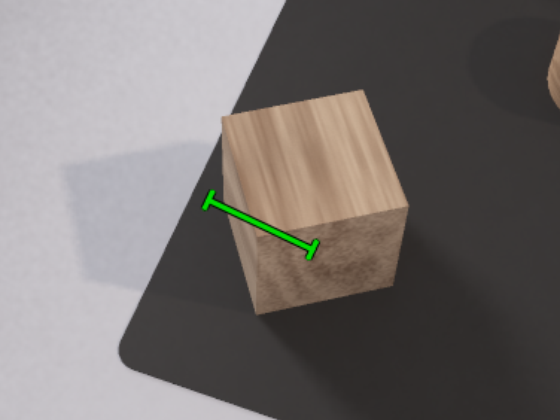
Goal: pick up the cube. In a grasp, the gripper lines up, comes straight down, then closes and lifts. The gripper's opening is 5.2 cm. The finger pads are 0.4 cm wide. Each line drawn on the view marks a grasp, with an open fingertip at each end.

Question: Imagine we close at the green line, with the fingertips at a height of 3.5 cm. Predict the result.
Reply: A finger hits the cube on the way in.
